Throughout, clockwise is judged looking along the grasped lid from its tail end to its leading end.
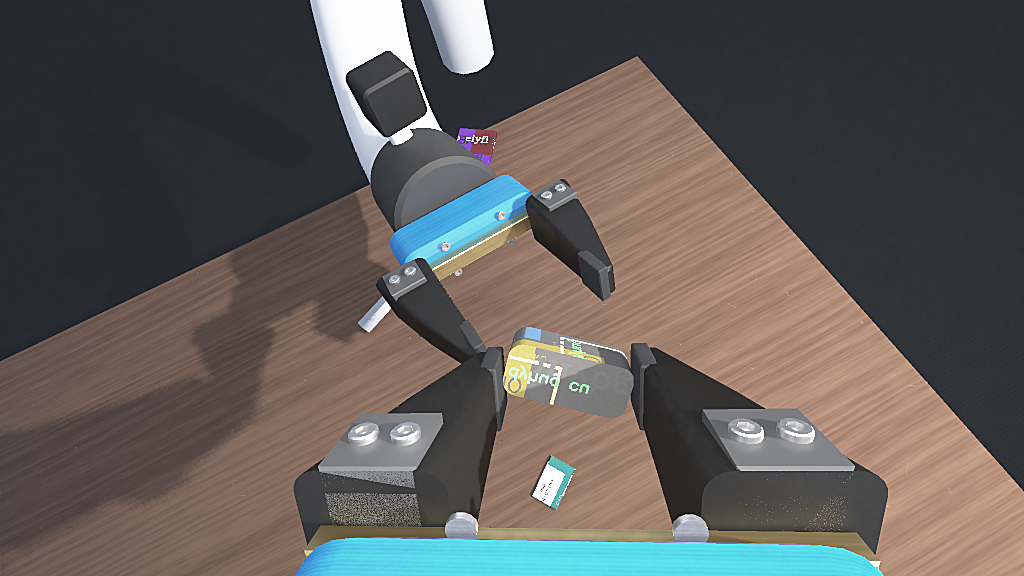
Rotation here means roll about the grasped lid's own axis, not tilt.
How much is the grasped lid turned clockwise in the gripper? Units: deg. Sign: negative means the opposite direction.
+16
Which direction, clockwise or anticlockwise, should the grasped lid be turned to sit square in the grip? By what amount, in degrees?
anticlockwise, 16°
